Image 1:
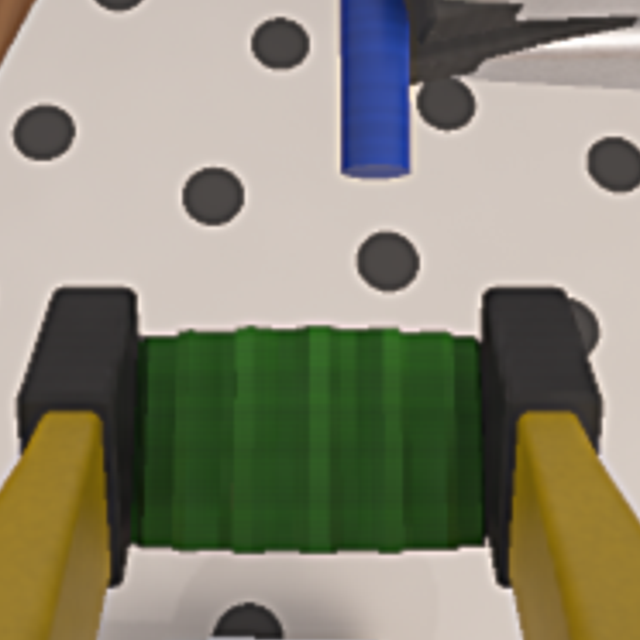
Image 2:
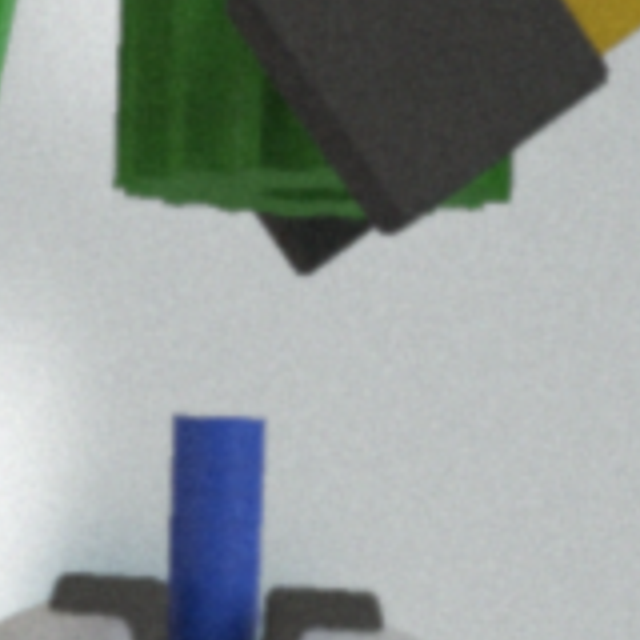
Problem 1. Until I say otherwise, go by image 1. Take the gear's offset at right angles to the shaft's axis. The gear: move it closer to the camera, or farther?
Farther

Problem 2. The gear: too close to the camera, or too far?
Too close

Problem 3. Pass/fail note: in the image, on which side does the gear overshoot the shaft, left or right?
Left

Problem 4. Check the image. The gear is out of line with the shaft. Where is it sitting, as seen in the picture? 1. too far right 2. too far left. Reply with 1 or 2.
2
